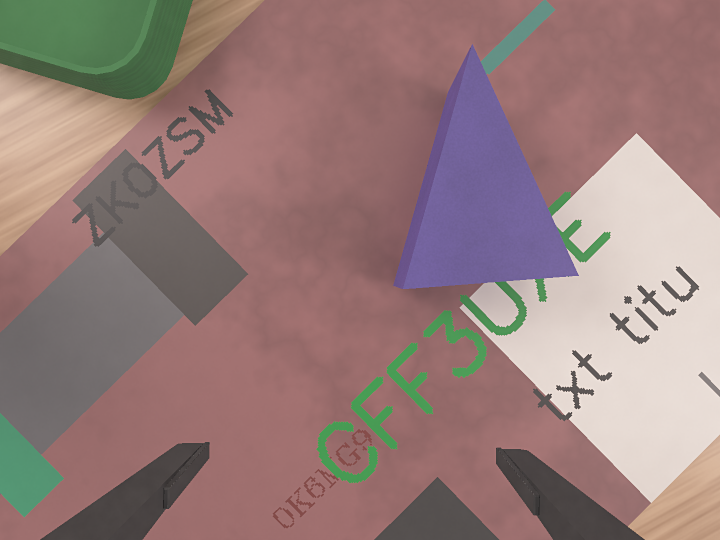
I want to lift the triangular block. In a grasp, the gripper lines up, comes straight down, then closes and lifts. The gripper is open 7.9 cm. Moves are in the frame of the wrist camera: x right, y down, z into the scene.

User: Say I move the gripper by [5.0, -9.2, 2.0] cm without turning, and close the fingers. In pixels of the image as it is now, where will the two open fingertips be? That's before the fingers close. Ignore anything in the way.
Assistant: [384, 141] and [625, 147]

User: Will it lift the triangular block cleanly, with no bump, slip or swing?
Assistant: No.

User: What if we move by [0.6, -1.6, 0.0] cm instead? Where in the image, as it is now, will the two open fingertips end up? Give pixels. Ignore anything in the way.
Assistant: [233, 393] and [518, 398]

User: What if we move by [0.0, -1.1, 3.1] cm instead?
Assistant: [243, 378] and [465, 382]
